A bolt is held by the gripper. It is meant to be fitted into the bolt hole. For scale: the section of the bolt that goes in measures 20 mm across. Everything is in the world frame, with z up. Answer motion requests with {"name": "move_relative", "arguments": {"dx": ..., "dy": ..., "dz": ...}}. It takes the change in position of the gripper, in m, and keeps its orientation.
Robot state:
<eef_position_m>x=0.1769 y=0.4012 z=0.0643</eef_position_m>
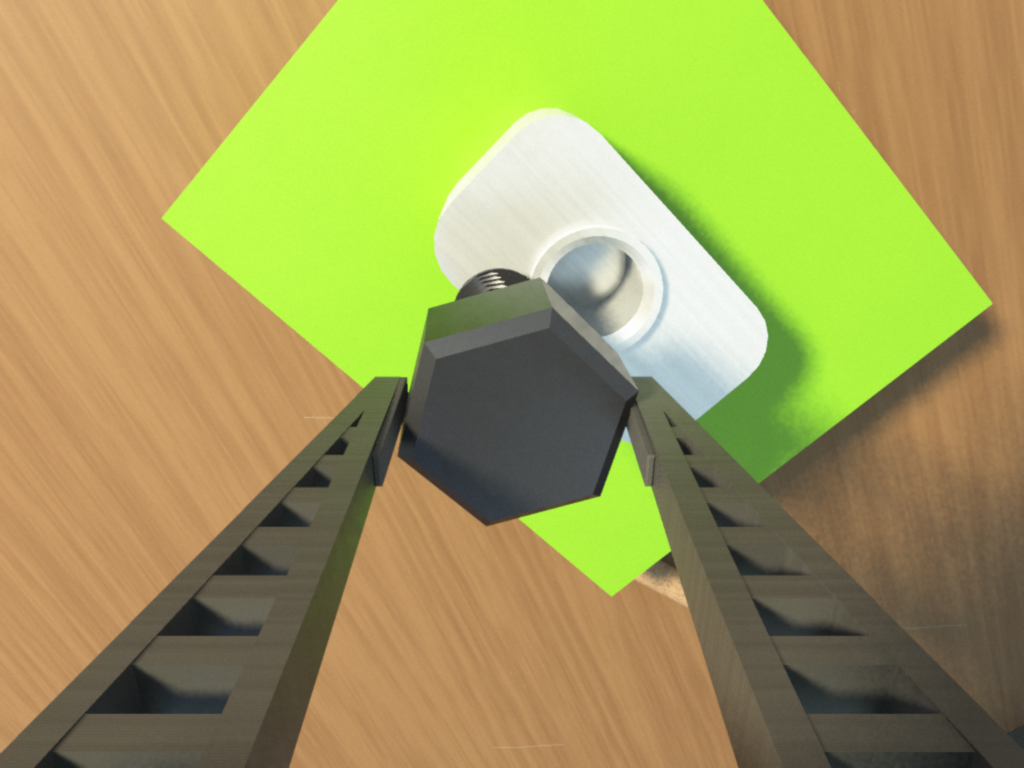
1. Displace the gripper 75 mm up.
{"name": "move_relative", "arguments": {"dx": 0.0000, "dy": 0.0000, "dz": 0.0750}}
